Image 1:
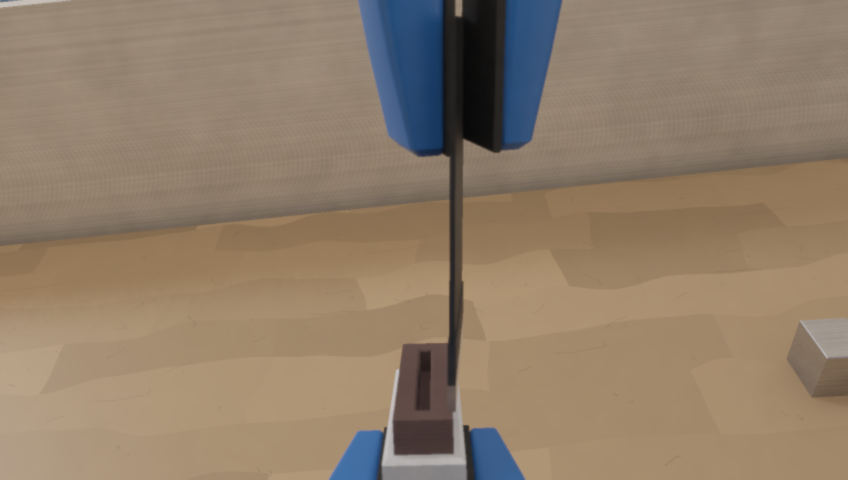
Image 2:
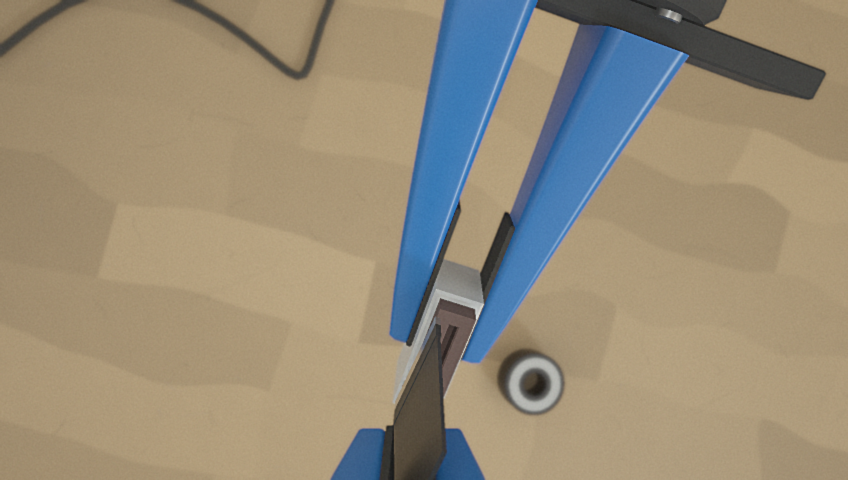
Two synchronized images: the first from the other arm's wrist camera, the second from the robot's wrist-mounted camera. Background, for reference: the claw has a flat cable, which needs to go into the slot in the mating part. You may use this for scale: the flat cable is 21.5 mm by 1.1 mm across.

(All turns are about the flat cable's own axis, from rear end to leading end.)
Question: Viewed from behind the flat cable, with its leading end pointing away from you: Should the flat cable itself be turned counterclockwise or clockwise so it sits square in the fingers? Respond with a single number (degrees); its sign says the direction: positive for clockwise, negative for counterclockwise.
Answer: -24
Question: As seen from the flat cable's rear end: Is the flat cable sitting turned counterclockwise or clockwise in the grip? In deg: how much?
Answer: 24 deg clockwise
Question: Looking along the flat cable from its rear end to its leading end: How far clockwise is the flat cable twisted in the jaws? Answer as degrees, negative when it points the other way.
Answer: 24
